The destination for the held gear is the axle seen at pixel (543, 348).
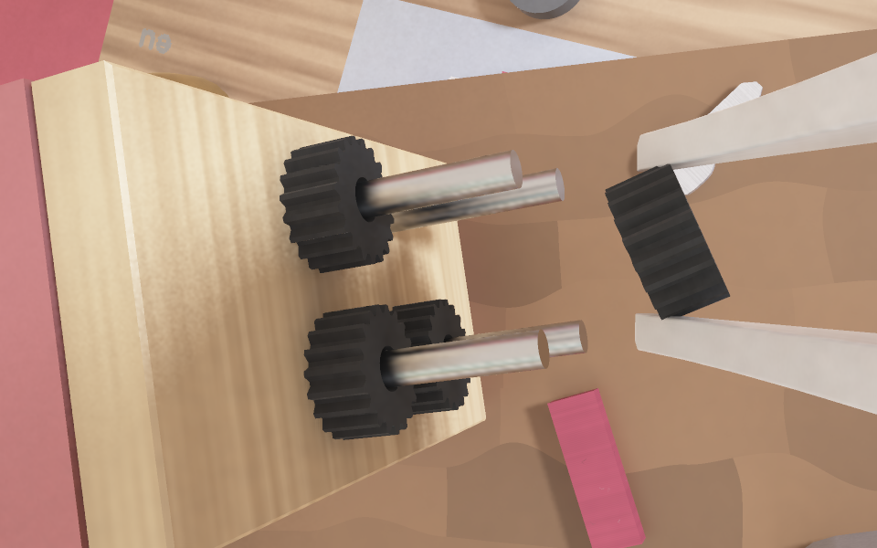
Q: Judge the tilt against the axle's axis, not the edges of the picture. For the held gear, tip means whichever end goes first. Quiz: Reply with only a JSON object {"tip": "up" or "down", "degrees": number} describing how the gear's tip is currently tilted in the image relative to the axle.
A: {"tip": "down", "degrees": 14.7}

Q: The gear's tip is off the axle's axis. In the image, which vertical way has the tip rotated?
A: Down

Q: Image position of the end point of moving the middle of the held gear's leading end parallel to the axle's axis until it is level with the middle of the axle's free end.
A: (531, 272)

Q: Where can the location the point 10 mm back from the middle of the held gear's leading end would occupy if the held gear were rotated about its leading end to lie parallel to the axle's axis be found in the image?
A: (695, 246)

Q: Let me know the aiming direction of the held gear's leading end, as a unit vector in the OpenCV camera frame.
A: [-0.88, 0.40, 0.27]

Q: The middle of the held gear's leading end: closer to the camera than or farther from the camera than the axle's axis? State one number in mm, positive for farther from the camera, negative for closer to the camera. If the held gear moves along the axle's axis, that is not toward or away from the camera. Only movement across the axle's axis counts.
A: 0

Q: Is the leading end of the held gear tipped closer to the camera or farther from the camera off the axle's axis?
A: closer

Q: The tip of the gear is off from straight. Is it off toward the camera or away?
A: toward

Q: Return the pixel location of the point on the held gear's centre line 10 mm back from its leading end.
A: (691, 231)

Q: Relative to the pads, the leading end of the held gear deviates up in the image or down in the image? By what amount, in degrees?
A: down, 24.3°

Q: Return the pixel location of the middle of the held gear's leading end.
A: (635, 255)

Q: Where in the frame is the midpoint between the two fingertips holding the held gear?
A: (645, 242)

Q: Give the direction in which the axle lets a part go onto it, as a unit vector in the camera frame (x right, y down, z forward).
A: [-0.92, 0.15, 0.36]
